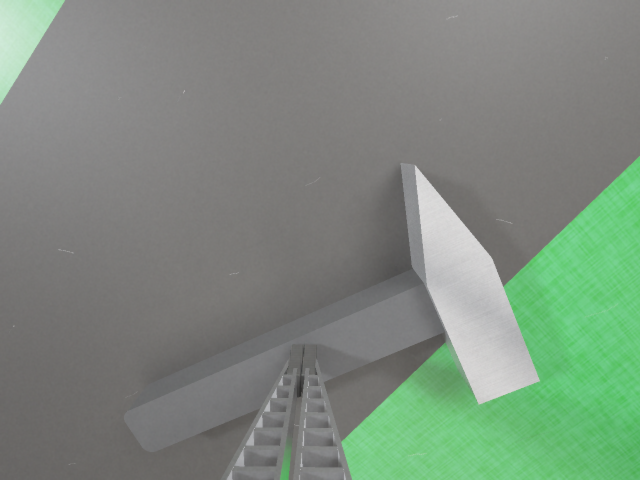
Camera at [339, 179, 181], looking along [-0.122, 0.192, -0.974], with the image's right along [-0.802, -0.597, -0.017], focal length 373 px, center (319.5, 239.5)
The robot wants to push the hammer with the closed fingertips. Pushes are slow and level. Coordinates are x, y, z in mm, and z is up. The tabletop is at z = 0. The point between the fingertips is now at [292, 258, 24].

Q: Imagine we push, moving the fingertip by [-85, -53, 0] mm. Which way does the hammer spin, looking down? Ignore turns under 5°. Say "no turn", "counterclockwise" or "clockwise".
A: counterclockwise

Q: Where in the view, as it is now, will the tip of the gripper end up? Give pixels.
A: [516, 372]

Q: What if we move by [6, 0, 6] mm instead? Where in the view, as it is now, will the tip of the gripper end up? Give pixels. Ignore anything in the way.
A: [293, 354]

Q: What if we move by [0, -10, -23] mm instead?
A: [318, 317]
